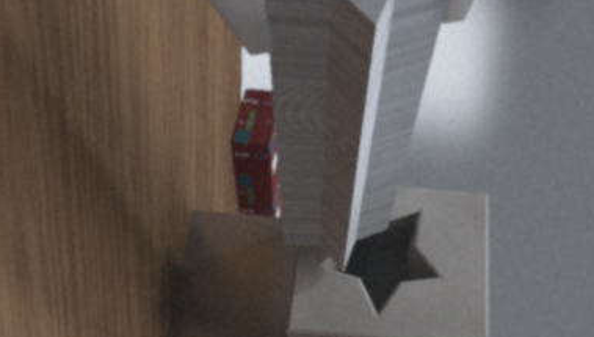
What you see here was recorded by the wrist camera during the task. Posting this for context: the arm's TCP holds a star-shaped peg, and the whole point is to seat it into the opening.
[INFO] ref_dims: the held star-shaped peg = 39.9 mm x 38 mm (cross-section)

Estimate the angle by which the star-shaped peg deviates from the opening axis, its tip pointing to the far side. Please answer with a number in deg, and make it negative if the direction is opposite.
-3
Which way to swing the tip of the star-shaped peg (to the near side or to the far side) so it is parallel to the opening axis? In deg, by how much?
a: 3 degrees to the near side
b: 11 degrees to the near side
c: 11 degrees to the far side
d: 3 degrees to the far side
d
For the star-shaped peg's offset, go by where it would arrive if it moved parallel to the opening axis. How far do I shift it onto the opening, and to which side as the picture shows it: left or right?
19.6 mm to the right
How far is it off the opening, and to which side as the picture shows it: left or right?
19.6 mm to the left
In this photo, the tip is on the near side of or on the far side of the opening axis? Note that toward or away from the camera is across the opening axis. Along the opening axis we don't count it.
Far side
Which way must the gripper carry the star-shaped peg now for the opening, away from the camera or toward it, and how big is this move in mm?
Toward the camera, 10.3 mm.
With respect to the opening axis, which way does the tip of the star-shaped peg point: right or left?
Left
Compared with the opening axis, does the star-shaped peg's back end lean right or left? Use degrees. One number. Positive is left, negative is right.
-2
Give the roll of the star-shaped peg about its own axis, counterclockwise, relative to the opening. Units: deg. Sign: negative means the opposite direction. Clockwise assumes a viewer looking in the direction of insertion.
+15
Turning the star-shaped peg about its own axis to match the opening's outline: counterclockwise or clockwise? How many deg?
Clockwise, 15 degrees
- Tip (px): (333, 221)
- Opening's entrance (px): (381, 253)
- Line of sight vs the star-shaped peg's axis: 23 degrees
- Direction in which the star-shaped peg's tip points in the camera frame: [-0.05, 0.50, 0.86]
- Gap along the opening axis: 3.2 mm
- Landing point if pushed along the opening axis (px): (333, 223)
